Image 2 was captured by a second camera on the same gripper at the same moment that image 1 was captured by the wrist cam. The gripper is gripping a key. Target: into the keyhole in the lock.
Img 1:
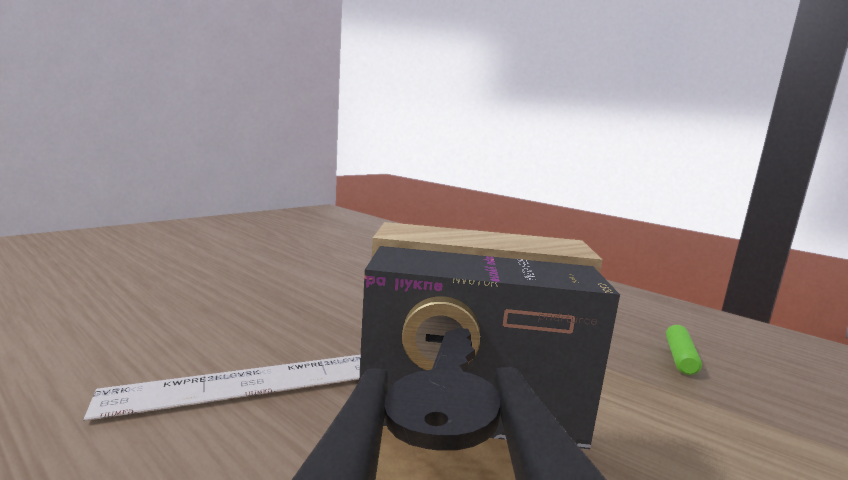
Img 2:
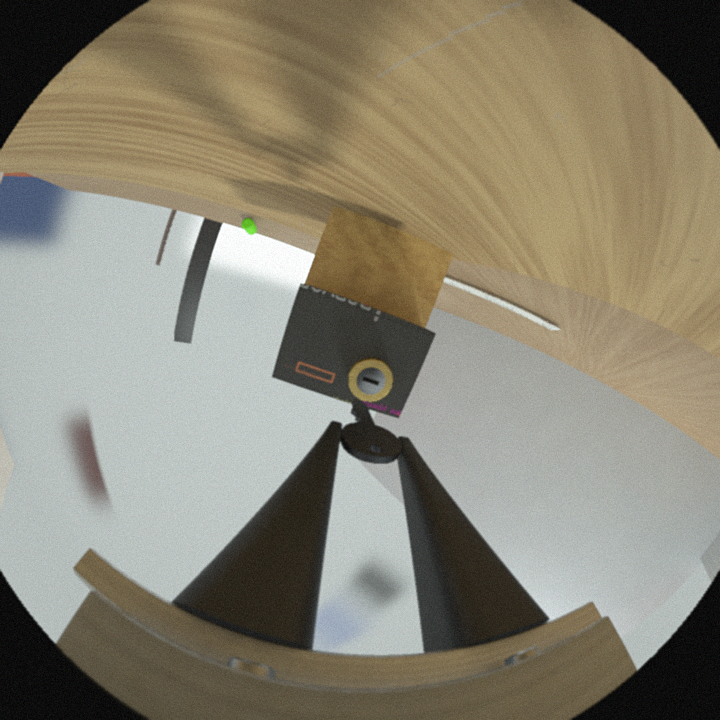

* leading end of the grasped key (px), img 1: [463, 331]
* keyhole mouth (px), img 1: [440, 339]
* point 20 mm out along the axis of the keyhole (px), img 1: [437, 378]
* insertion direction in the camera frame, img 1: [0.07, -0.24, 0.97]
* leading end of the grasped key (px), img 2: [355, 400]
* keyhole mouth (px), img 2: [370, 381]
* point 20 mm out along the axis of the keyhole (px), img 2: [375, 397]
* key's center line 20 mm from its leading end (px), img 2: [364, 424]
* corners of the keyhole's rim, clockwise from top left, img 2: [363, 376], [379, 381], [378, 385], [361, 380]
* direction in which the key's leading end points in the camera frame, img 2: [-0.17, -0.29, 0.94]
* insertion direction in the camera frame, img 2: [-0.05, -0.26, 0.96]
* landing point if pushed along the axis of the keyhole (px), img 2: [355, 392]
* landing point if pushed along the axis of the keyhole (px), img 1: [462, 314]

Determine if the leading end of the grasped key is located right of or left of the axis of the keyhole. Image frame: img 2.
left

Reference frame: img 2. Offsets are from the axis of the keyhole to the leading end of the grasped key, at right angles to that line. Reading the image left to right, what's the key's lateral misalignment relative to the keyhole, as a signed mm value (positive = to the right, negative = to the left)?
-8.3 mm

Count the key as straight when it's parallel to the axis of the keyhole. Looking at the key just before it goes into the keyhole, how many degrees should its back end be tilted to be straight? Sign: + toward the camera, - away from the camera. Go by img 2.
+3°

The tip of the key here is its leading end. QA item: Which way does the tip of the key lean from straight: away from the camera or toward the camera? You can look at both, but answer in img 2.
The tip leans 3° toward the camera.

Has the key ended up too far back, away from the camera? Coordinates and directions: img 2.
Yes

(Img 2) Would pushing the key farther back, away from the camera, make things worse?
Yes

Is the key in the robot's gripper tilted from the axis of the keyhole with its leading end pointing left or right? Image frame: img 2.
left

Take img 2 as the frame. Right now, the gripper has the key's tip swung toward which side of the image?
Left

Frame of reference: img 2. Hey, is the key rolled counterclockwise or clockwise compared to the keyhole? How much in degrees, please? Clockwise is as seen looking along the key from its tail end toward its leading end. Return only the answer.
6° counterclockwise
